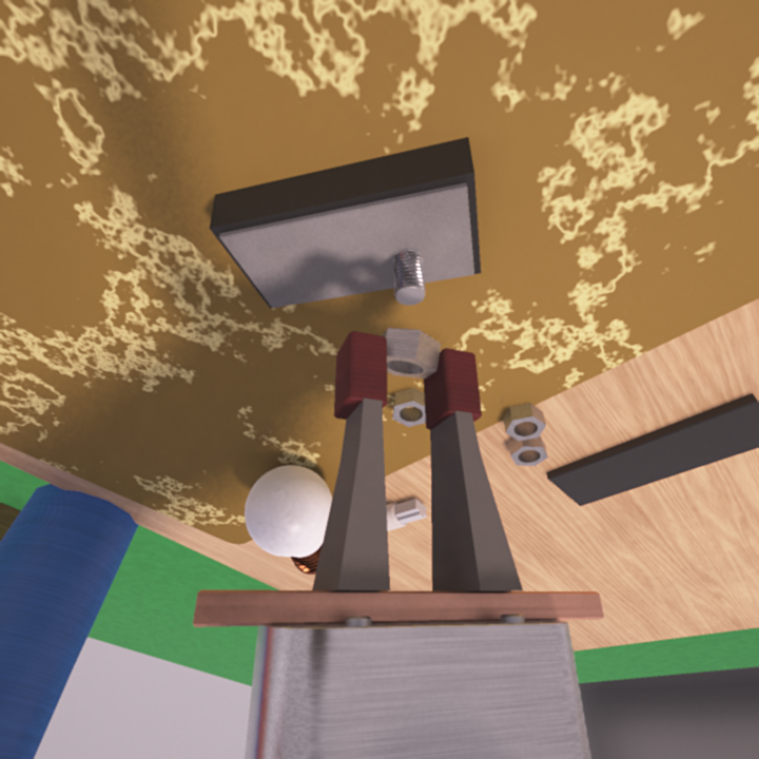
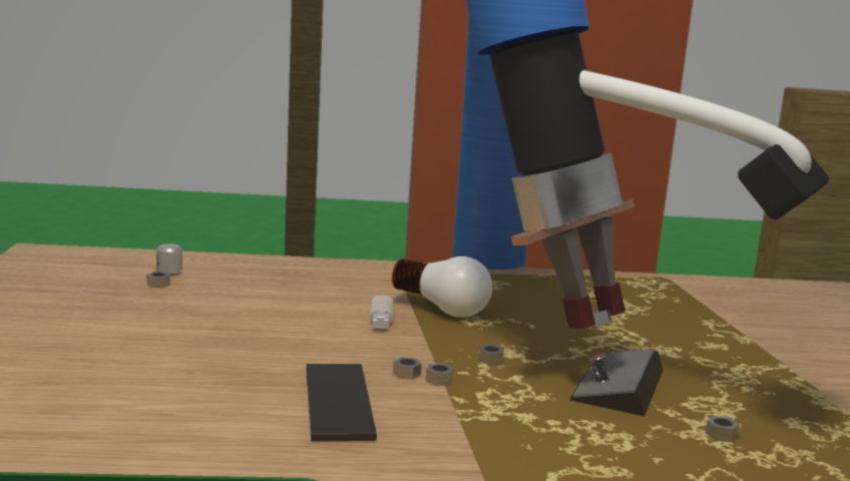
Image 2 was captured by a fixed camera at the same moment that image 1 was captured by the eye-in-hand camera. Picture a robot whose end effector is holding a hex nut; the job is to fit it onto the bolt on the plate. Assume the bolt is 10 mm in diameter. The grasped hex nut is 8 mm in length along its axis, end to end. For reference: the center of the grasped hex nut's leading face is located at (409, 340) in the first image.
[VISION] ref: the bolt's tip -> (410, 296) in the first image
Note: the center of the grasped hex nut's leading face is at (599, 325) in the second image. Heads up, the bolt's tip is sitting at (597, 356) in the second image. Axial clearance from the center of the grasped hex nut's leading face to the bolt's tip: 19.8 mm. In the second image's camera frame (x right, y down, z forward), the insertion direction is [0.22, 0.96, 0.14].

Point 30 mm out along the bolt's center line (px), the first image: (415, 379)
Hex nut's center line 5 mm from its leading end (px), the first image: (406, 356)
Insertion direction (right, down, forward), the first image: [-0.01, -0.88, 0.48]
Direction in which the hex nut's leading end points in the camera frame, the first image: [0.19, -0.93, 0.31]
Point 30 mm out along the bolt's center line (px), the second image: (588, 311)
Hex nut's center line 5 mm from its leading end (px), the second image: (597, 318)
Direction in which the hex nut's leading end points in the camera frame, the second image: [0.24, 0.96, -0.12]
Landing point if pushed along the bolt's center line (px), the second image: (605, 355)
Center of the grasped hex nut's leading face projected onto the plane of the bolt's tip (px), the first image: (406, 286)

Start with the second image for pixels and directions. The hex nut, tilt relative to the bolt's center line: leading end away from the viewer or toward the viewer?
Toward

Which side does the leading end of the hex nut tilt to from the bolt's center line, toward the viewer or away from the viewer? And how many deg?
Toward, 15.0°

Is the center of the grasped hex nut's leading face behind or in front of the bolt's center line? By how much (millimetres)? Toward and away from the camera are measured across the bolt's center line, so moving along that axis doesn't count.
In front, 1.1 mm

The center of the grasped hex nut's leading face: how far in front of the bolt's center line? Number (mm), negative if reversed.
1.1

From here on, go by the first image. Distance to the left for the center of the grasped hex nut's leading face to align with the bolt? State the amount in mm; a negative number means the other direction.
-1.0

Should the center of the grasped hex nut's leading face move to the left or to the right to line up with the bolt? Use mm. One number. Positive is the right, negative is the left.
1.0
